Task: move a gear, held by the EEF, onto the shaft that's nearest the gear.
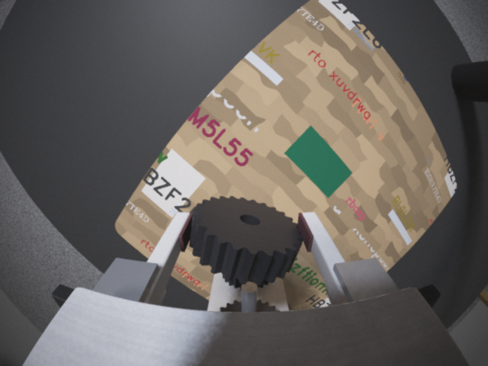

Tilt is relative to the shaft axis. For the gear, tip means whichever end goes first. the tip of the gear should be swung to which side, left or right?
right

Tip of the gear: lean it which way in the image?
Right

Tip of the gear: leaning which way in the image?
Left

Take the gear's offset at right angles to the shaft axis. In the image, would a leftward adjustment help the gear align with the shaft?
No

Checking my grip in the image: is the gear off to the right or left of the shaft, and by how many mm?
Left, 4.0 mm
